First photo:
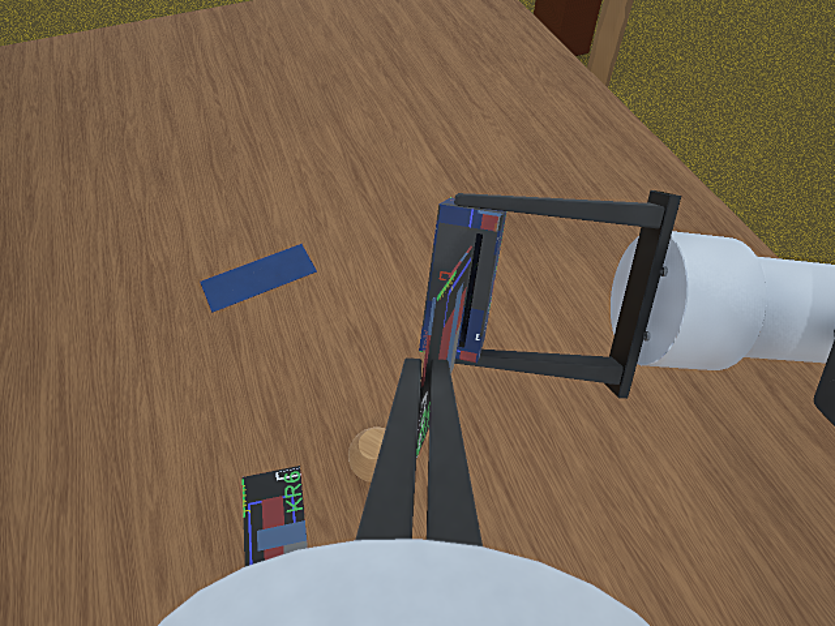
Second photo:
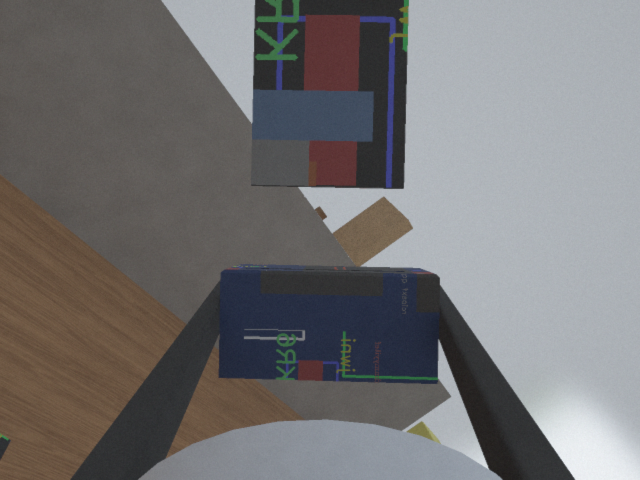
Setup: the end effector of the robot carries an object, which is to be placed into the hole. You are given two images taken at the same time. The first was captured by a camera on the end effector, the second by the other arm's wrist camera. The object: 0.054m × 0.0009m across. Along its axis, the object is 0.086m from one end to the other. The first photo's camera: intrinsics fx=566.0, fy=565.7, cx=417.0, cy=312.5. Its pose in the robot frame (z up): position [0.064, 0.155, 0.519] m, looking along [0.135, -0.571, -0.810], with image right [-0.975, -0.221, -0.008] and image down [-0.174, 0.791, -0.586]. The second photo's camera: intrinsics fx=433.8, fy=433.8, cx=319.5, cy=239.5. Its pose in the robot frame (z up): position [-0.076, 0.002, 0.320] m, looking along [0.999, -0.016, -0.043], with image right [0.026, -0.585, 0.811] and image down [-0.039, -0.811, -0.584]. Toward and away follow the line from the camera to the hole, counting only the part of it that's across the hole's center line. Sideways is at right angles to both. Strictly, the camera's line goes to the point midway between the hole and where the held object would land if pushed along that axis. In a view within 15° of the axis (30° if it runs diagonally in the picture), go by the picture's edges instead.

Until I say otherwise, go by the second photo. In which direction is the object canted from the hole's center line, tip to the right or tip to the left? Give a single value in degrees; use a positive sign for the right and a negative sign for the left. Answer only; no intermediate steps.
-0.2
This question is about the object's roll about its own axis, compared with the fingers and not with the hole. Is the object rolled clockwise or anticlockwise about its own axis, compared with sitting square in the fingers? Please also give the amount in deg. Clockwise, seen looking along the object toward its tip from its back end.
5.4° clockwise
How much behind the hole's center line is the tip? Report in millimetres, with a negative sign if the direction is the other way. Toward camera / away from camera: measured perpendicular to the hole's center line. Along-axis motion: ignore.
0.1
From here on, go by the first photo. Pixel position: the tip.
[462, 308]
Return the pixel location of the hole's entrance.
[470, 292]
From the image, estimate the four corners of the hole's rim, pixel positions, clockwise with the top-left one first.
[476, 233], [483, 234], [464, 347], [458, 346]
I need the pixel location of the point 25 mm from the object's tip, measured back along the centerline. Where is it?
[453, 325]
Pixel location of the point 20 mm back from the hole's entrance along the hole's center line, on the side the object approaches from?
[465, 303]
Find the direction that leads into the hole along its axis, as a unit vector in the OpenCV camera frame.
[0.21, -0.28, 0.94]
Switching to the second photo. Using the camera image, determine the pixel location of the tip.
[327, 187]
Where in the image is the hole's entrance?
[324, 269]
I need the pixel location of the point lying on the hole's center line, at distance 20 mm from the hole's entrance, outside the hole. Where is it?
[326, 213]
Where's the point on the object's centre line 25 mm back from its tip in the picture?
[328, 116]
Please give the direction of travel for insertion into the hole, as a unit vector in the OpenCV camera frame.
[-0.02, 1.00, 0.01]
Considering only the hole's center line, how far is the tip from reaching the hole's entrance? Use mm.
29.1 mm
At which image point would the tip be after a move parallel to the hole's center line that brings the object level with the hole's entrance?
[325, 269]
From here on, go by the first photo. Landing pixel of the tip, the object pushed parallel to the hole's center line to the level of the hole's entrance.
[470, 291]
